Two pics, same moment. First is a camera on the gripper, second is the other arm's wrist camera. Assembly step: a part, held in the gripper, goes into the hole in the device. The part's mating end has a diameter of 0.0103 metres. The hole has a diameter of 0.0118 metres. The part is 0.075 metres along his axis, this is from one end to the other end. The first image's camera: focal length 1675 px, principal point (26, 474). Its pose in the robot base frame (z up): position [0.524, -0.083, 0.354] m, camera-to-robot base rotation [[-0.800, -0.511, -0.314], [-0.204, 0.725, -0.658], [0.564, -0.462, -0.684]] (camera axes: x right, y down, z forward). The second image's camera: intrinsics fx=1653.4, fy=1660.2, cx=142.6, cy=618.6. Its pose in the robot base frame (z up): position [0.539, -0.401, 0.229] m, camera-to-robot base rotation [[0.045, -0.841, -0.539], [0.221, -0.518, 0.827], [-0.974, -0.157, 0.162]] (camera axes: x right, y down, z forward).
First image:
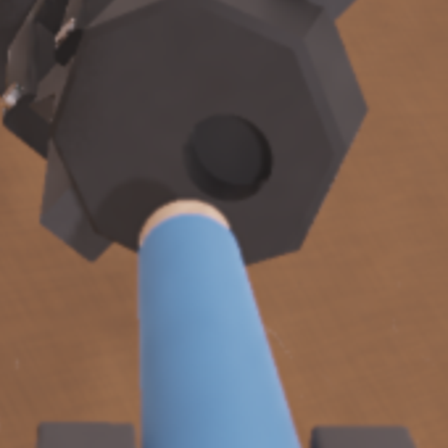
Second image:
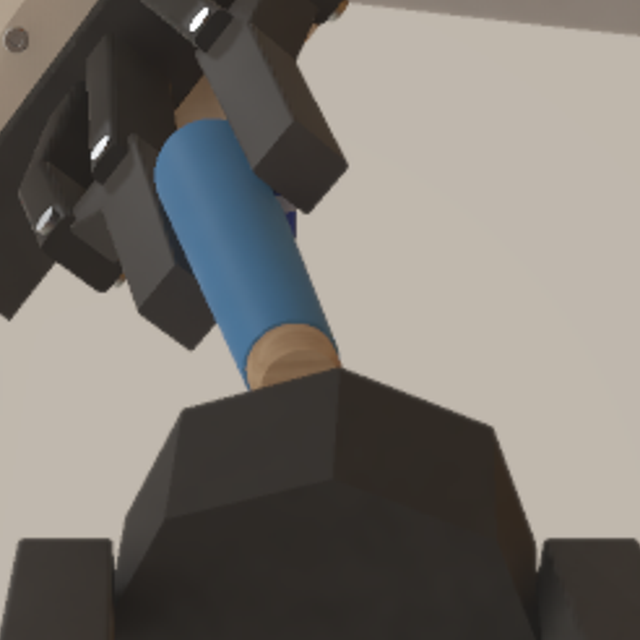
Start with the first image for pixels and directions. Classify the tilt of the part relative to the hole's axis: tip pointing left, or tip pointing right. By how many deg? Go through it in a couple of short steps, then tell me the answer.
Tip at (184, 237)
30 mm back along its center line: (205, 365)
If it were straight, that would be at (105, 360)
The difference has a component of 95.9 px right
At about 9.77 px/mm, that's 95.9 / 9.77 = 9.8 mm
Its back end leans asin(9.8 / 30) = 19° that way, so its tip points left
So: left, 19°
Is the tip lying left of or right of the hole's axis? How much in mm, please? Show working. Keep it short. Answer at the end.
Tip at (184, 237), hole at (227, 158)
Gap along the axis ≈ 26.3 mm
Pushed straight in, it lands at (239, 152)
Its miss has a component of 11.8 px right
Scale that way ≈ 7.75 px/mm
Offset = 11.8 / 7.75 = 1.5 mm
So: right, 1.5 mm
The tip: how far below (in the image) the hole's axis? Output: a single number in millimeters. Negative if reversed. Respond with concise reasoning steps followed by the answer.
Tip at (184, 237), hole at (227, 158)
Gap along the axis ≈ 26.3 mm
Pushed straight in, it lands at (239, 152)
Its miss has a component of 7.1 px up in the image
Scale that way ≈ 7.4 px/mm
Offset = 7.1 / 7.4 = 1.0 mm
So: -1.0
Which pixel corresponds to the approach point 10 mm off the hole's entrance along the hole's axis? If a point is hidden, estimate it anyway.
(207, 188)
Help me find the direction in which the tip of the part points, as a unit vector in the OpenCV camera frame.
[0.01, -0.54, 0.84]
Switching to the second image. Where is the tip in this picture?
(300, 387)
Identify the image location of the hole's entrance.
(302, 551)
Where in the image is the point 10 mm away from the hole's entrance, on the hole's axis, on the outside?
(308, 484)
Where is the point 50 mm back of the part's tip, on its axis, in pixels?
(233, 231)
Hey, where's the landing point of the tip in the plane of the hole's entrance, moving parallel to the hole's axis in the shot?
(285, 554)
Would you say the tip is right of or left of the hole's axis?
left
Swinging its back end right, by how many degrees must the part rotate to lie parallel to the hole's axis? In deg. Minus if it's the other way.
13
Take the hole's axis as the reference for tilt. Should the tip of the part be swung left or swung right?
It should be swung left.
